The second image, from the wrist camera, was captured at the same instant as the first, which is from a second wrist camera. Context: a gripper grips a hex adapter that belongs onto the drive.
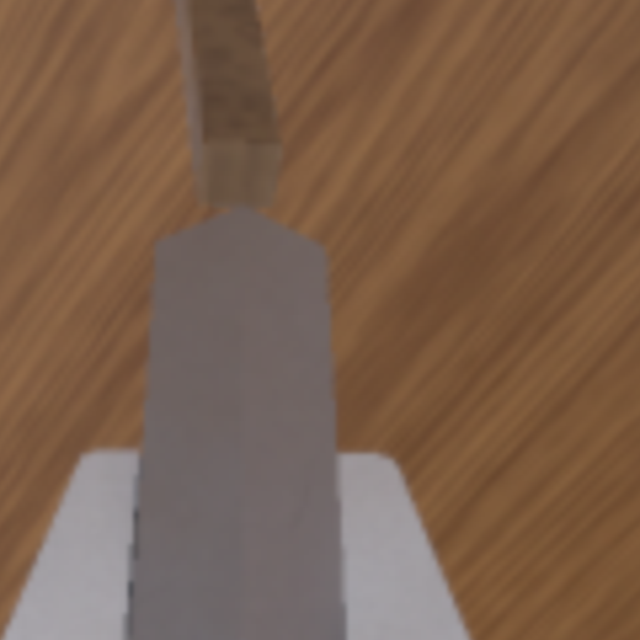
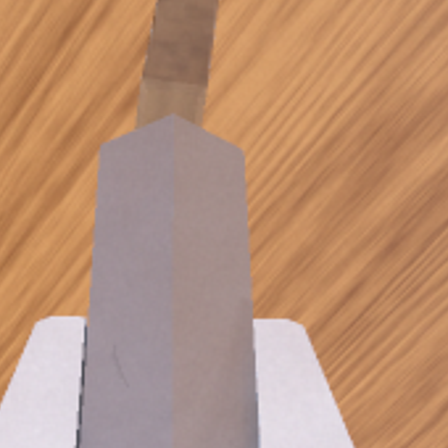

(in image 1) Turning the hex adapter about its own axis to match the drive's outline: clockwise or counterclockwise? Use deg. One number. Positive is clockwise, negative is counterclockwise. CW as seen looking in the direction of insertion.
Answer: 4.0
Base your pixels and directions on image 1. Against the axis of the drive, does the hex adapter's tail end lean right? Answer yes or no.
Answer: No
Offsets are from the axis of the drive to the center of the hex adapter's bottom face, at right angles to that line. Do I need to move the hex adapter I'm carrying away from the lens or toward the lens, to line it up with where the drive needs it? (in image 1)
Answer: I need to move it toward the lens.
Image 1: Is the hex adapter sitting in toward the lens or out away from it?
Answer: out
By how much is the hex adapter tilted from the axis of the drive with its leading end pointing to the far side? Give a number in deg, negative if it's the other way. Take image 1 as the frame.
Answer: 1.6
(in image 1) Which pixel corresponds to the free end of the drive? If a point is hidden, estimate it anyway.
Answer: x=240, y=180
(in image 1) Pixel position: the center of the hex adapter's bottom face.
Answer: x=238, y=281
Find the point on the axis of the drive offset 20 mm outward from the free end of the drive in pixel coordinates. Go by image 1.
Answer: x=263, y=341
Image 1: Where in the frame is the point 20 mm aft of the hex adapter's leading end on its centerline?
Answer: x=237, y=462
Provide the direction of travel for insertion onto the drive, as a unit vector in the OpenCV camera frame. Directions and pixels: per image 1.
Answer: [-0.03, -0.63, 0.77]
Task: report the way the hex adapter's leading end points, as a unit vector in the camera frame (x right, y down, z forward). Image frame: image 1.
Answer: [0.06, -0.62, 0.78]
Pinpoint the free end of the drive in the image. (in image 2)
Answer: x=169, y=113
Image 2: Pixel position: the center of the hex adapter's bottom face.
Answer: x=169, y=178
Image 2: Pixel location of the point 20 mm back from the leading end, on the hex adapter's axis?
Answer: x=168, y=332
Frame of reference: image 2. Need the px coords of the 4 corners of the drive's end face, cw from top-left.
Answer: x=145, y=86, x=200, y=94, x=193, y=140, x=139, y=132
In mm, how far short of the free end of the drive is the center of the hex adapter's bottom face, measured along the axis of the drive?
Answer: 12 mm
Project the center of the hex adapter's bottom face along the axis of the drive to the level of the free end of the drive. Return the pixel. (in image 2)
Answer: x=181, y=105
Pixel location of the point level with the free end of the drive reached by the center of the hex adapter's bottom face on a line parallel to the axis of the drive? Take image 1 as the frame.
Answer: x=226, y=191
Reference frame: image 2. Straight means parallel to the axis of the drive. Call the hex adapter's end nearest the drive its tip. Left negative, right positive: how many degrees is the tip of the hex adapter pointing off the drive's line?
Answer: -5.1°
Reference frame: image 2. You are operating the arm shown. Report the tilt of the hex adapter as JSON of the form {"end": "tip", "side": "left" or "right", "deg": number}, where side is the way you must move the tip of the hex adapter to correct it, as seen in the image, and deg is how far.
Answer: {"end": "tip", "side": "right", "deg": 5.1}
